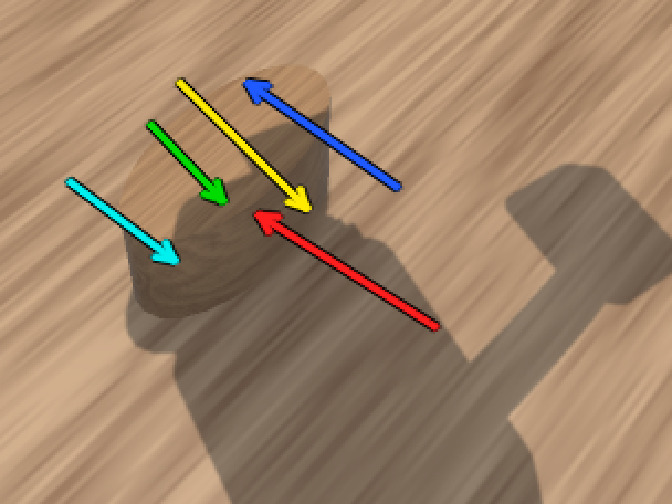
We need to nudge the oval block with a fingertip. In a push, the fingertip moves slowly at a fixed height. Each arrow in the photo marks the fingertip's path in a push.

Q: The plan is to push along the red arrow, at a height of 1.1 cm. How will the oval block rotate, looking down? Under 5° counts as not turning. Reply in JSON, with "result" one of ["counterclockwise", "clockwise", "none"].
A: {"result": "none"}
